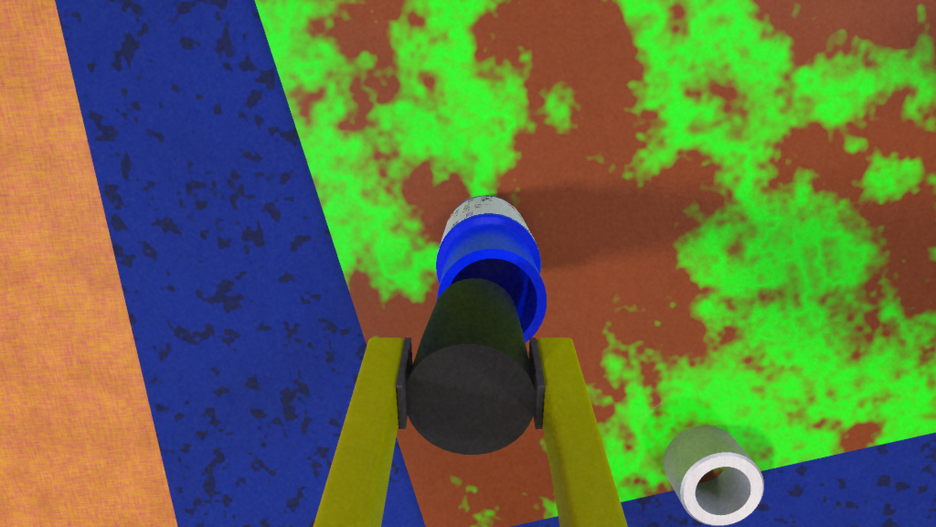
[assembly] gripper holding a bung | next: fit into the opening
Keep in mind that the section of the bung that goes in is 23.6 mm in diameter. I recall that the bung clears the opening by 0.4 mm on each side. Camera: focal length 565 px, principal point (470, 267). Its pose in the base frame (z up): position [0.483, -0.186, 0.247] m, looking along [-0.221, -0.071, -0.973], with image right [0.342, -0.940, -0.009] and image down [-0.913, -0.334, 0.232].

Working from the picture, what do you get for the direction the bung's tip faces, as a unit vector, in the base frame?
[0.14, 0.02, -0.99]
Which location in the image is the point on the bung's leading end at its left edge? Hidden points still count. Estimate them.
(433, 318)
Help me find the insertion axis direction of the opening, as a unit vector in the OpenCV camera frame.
[0.01, -0.23, 0.97]
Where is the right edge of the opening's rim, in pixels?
(537, 300)
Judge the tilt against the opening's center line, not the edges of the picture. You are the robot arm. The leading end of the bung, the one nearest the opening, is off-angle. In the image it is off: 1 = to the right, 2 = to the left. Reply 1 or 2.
1
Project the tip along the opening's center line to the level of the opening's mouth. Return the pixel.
(475, 302)
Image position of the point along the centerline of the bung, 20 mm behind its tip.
(472, 358)
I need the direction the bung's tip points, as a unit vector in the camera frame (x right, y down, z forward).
[0.04, -0.37, 0.93]
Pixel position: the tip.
(475, 316)
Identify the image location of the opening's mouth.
(491, 302)
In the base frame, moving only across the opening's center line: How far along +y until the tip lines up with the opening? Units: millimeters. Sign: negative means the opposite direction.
-4.2
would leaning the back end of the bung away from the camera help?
no
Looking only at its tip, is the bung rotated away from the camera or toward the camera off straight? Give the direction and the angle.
Toward the camera, 8°
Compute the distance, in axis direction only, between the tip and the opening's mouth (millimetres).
12.0 mm
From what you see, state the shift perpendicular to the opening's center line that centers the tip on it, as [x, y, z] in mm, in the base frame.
[1.6, -4.2, 0.0]
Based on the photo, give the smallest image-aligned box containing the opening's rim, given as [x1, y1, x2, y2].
[446, 258, 537, 345]
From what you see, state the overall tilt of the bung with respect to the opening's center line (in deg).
8°
